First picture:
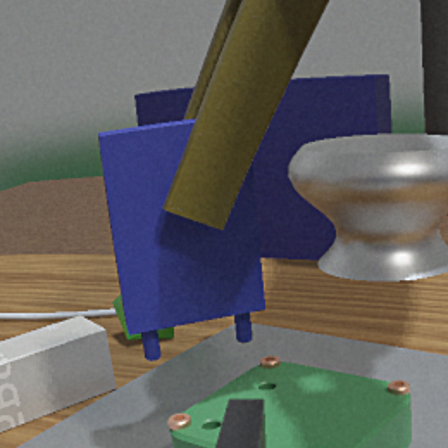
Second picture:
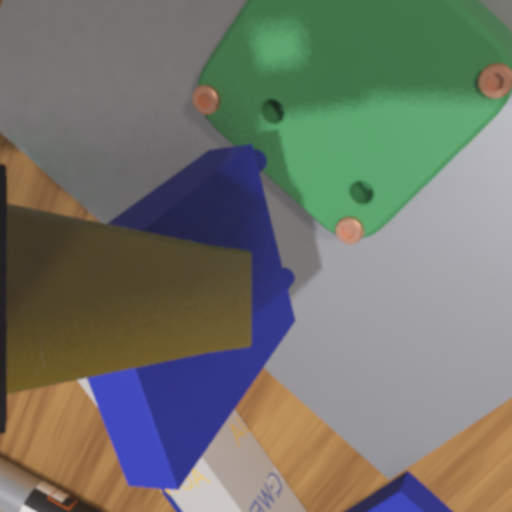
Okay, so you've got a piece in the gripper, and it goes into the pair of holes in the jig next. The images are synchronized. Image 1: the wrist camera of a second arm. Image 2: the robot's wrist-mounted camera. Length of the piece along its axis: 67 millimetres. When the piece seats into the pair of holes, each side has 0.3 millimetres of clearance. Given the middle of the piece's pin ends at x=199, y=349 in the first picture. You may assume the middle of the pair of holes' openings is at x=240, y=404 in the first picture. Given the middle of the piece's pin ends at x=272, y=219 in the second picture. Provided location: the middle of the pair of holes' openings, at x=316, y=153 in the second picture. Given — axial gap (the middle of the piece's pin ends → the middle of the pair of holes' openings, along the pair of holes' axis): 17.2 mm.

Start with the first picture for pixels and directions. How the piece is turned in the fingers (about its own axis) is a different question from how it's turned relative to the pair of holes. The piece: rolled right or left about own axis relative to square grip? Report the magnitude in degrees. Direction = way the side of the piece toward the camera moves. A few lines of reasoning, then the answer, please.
Across its tip, its midline runs from x=145, y=360 to x=252, y=339
Square in the fingers, that would run from x=145, y=360 to x=252, y=339
So it's rolled about 0°
=> 0 degrees

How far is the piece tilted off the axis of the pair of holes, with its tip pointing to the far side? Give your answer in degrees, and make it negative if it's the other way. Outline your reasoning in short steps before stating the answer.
If it were straight, the piece would be seen about 69° from end-on
It's seen about 69° from end-on
Its rear end leans 69 - 69 = 0°
=> 0

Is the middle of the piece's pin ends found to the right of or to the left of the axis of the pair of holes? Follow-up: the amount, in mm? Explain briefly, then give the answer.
Tip at x=199, y=349, pair of holes at x=240, y=404
Gap along the axis ≈ 17.2 mm
Pushed straight in, it lands at x=206, y=401
Its miss has a component of 32.8 px left
Scale that way ≈ 3.26 px/mm
Offset = 32.8 / 3.26 = 10.1 mm
=> left, 10.1 mm

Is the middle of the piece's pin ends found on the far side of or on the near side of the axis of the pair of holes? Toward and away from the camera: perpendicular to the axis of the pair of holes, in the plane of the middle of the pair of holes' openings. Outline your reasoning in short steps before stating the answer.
The first picture: tip at x=199, y=349, pair of holes at x=240, y=404
The second picture: tip at x=272, y=219, pair of holes at x=316, y=153
Let g be the gap along the axis, d the offset away from the first picture's camera, and s the offset to the right in the first picture
s ≈ -10.1 mm
In the first picture it looks 17.6 mm out along the axis: 0.9 g + 0.44 d + 0.01 s = 17.6
In the second picture it looks 3.6 mm across the axis (down is positive): -0.69 d - 0.72 s = 3.6
Solving: g = 17.1 mm, d = 5.3 mm
=> far side

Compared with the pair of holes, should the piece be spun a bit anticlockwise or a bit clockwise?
anticlockwise

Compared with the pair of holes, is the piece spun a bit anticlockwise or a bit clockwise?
clockwise
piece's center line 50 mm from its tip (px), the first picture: x=178, y=183
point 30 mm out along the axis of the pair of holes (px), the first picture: x=229, y=310
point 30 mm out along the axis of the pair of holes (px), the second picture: x=269, y=199
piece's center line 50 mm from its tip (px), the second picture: x=166, y=331
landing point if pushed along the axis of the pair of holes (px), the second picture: x=297, y=192

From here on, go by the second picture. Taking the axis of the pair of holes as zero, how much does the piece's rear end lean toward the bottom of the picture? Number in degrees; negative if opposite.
0
